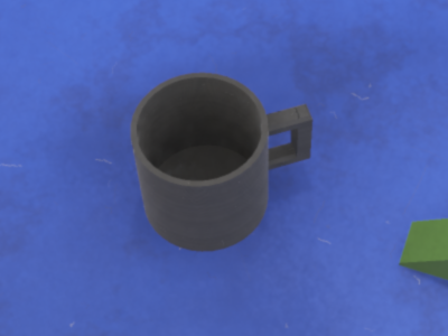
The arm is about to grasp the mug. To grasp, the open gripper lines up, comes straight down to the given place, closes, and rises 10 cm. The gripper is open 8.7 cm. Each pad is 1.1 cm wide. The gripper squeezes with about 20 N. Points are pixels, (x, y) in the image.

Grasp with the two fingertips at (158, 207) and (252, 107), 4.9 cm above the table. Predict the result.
It's held firmly, and lifts cleanly.
